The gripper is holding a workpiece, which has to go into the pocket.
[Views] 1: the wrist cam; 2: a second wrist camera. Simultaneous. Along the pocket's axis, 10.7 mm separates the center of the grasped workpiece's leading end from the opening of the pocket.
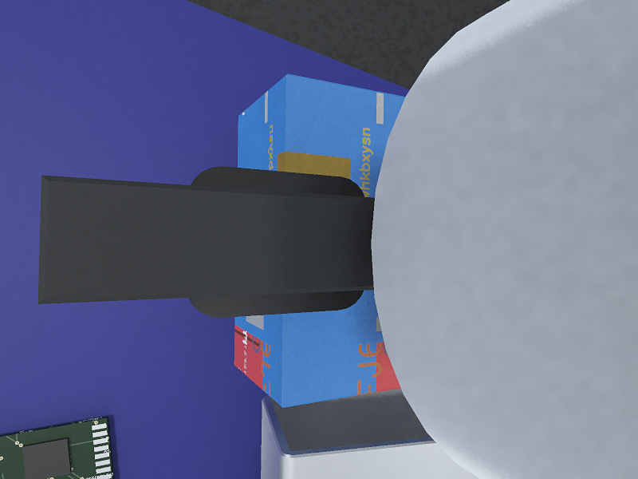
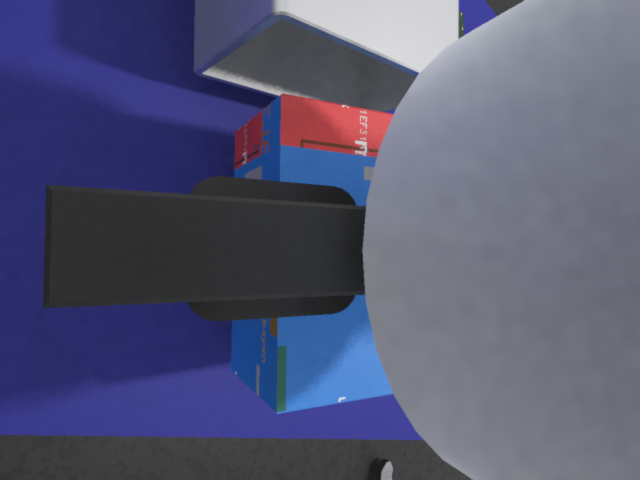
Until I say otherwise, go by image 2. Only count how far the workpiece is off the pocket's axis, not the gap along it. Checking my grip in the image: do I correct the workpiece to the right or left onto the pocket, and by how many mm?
Left, 5.6 mm

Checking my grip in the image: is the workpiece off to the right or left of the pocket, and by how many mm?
Right, 5.6 mm

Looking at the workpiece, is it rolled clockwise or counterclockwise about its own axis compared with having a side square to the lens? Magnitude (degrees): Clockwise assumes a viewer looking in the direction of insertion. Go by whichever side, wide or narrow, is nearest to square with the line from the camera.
Clockwise, 31°

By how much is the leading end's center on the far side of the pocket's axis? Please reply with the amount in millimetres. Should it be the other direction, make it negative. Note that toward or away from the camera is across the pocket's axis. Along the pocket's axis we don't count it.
5.0

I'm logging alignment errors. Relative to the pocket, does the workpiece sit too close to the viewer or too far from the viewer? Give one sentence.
It sits too far from the viewer.

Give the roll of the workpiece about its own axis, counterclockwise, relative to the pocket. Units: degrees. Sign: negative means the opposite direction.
13

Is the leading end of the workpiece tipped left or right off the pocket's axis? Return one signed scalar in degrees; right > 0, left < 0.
0
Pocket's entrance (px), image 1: (385, 411)
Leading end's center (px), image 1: (357, 370)
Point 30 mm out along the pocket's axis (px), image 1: (386, 292)
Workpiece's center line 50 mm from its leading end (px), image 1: (359, 171)
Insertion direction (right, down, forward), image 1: [-0.01, 1.00, -0.02]
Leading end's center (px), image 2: (352, 129)
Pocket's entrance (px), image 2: (331, 82)
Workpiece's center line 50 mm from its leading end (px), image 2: (350, 319)
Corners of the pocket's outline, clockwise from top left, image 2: (201, 73), (281, 18), (450, 90), (360, 118)
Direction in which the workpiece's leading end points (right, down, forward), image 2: [0.01, -1.00, 0.02]
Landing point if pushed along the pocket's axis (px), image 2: (353, 89)
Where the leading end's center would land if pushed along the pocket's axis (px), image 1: (357, 413)
